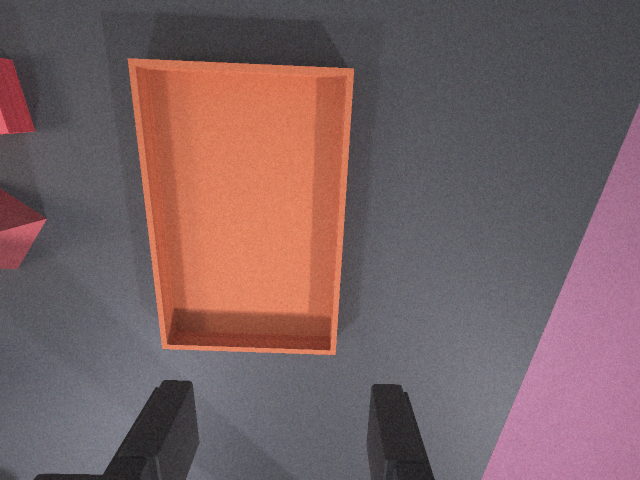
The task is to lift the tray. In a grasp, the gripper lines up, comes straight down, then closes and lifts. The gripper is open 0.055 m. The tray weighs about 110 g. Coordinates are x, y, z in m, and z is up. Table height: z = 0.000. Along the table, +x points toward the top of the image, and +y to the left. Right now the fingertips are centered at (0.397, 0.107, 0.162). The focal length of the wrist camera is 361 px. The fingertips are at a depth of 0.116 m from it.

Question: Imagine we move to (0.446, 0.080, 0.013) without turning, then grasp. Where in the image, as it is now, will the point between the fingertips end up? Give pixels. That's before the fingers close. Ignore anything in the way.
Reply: (342, 182)

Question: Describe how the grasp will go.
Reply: It's held firmly, and lifts cleanly.

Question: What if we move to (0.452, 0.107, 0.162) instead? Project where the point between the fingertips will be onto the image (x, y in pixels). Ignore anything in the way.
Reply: (275, 254)

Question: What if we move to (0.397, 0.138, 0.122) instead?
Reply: (218, 341)

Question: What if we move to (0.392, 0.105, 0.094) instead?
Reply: (300, 316)

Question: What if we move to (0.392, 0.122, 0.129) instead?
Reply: (254, 361)

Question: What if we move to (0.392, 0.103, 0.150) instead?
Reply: (297, 400)

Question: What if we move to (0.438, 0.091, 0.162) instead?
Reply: (336, 302)
